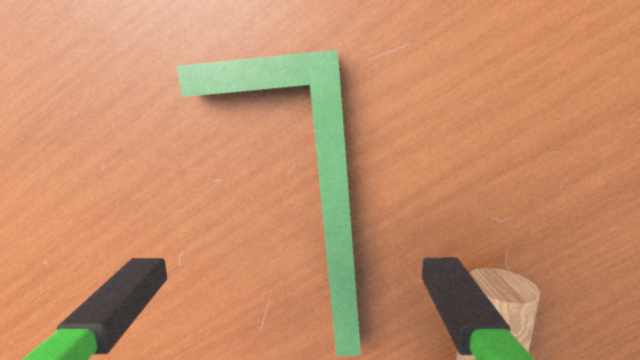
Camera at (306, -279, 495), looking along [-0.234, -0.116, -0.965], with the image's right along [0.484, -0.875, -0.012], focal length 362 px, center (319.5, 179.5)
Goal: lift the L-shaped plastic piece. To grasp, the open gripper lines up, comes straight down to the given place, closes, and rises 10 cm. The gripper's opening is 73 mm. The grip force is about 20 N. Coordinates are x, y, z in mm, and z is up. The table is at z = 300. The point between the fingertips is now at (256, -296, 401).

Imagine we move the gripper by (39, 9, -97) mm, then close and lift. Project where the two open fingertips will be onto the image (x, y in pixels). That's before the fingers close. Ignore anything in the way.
(258, 109) and (399, 108)

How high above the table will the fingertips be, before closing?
4 mm

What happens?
It's held firmly, and lifts cleanly.
